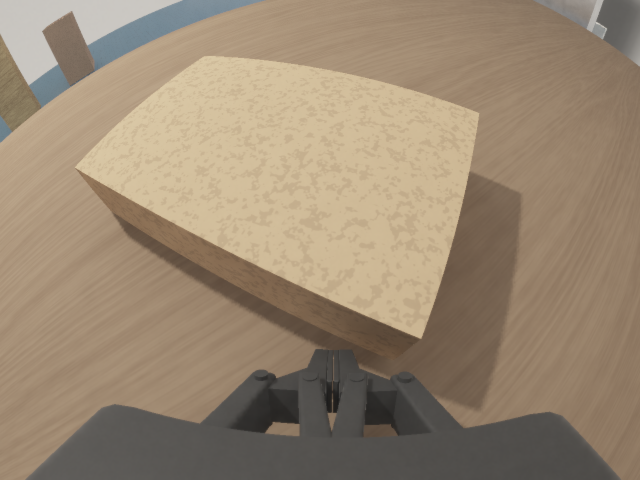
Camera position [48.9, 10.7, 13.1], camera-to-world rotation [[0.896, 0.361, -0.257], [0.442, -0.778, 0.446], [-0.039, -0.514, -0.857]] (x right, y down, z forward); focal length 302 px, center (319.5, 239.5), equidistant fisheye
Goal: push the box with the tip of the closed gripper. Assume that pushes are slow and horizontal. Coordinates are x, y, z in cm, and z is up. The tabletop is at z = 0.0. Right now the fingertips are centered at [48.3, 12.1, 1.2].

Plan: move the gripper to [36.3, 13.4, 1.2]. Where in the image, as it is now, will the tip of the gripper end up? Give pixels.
[145, 230]

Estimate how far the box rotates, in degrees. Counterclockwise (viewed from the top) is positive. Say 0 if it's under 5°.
0
